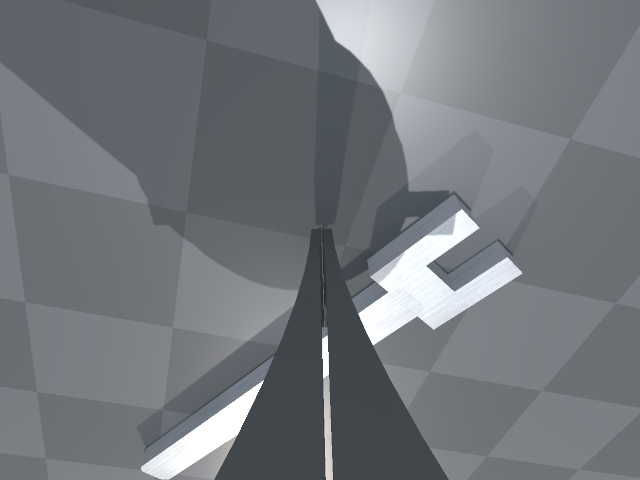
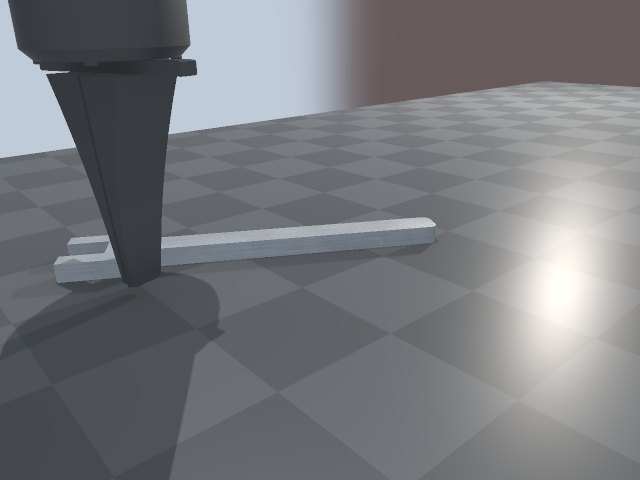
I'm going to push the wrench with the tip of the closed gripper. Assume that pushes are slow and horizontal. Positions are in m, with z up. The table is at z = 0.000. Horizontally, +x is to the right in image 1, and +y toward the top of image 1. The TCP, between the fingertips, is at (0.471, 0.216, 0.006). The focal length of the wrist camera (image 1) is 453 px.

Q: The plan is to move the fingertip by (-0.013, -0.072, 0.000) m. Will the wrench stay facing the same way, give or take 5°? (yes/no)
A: yes

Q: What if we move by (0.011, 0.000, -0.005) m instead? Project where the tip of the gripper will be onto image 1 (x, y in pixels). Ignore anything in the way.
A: (350, 239)

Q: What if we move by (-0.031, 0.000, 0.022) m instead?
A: (226, 287)

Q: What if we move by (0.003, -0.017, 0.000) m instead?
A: (329, 282)

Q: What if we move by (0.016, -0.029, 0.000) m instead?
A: (361, 305)
